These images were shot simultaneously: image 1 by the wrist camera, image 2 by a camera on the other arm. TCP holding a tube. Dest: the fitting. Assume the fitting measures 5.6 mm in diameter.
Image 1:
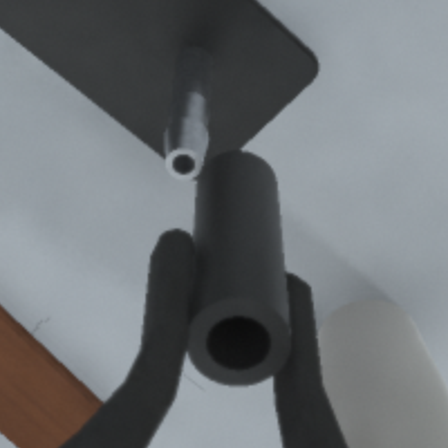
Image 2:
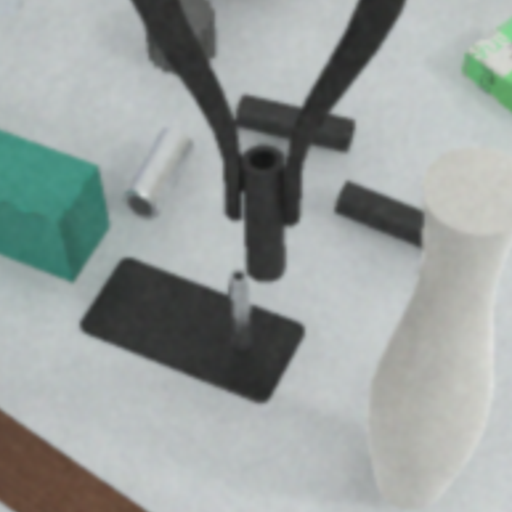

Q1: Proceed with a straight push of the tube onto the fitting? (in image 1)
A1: Not yet. Tilt the tube's rear end 6 degrees farther from the camera, pivoting on its leading end. Shift the tube 6.6 mm left and 1.3 mm closer to the camera. Then slide it straight on.
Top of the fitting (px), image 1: (183, 164)
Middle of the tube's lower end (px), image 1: (237, 187)
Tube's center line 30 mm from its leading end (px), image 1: (238, 321)
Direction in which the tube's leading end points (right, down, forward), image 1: [0.01, -0.52, 0.85]
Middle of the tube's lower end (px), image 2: (265, 269)
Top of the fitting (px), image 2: (238, 275)
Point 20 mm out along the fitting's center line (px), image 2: (236, 222)
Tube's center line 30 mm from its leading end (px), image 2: (263, 173)
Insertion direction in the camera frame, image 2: [0.01, 0.44, 0.90]
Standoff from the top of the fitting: 2.3 mm
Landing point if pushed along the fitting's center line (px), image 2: (265, 274)
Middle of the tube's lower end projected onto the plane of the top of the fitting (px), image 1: (237, 177)

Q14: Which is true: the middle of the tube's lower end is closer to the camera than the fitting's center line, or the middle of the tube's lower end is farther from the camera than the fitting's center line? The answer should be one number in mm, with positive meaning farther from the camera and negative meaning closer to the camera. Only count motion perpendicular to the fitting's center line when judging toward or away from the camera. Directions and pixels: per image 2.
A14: 0.1
